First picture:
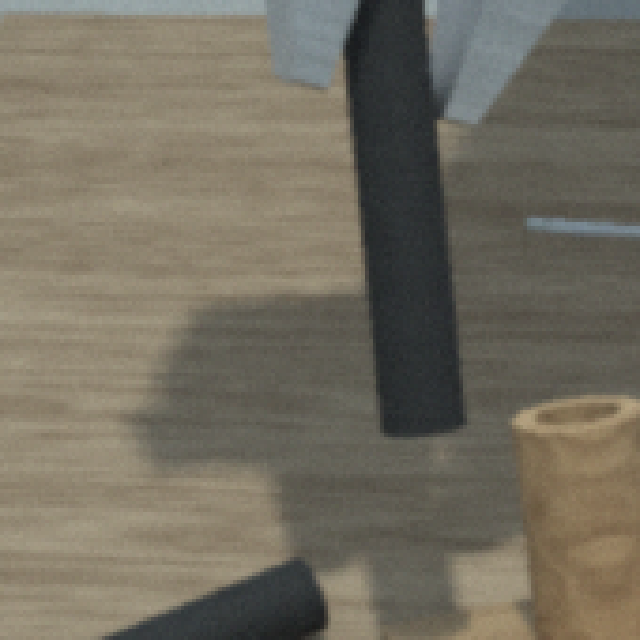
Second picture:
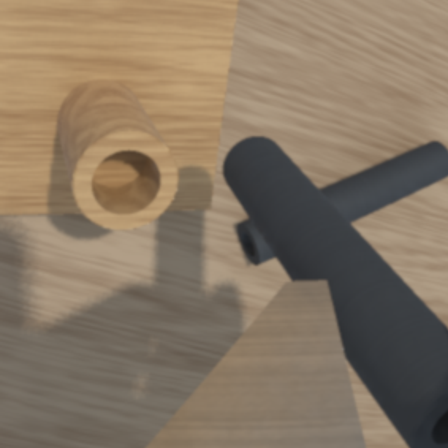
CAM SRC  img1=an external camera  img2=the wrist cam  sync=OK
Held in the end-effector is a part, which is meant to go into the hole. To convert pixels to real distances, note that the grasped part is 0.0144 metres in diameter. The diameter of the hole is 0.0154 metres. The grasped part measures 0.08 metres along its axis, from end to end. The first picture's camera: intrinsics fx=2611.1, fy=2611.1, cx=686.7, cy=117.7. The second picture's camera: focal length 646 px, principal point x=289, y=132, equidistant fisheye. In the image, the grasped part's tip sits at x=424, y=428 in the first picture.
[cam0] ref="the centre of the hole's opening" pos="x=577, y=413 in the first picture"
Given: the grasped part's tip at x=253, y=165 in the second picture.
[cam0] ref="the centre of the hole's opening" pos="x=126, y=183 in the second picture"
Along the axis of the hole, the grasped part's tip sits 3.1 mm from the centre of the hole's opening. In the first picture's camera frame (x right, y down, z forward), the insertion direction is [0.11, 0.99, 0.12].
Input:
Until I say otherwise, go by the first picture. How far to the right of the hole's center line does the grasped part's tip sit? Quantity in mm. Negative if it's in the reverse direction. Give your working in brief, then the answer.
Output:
Tip at x=424, y=428, hole at x=577, y=413
Gap along the axis ≈ 3.1 mm
Pushed straight in, it lands at x=426, y=446
Its miss has a component of 154.4 px left
Scale that way ≈ 5.86 px/mm
Offset = 154.4 / 5.86 = 26.3 mm
Answer: -26.3
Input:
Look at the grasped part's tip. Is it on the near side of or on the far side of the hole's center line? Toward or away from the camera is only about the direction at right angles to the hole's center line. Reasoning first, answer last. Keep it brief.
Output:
The first picture: tip at x=424, y=428, hole at x=577, y=413
The second picture: tip at x=253, y=165, hole at x=126, y=183
Let g be the gap along the axis, d the offset away from the first picture's camera, and s the offset to the right in the first picture
s ≈ -26.3 mm
In the first picture it looks 0.7 mm out along the axis: 0.97 g + 0.23 d + 0.01 s = 0.7
In the second picture it looks 7.7 mm out along the axis: 0.46 g + 0.73 d - 0.51 s = 7.7
Solving: g = 3.3 mm, d = -9.9 mm
Answer: near side
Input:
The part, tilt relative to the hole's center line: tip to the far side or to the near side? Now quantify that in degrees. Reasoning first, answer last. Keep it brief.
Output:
If it were straight, the part would be seen about 77° from end-on
It's seen about 79° from end-on
Its rear end leans 79 - 77 = 2° to the far side, so its tip points to the near side
Answer: 2° to the near side
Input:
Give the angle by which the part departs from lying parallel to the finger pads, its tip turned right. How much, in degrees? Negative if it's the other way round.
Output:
20
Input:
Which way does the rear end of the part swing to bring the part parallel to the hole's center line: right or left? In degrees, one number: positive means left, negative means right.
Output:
1
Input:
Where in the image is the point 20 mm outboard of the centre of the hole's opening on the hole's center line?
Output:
x=564, y=300
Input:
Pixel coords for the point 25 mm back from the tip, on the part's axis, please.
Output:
x=409, y=282
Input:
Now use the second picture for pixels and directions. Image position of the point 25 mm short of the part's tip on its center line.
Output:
x=296, y=220
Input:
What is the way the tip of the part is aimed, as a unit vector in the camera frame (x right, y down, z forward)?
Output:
[-0.37, -0.37, 0.85]
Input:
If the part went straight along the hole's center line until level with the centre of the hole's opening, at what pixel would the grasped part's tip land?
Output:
x=248, y=160
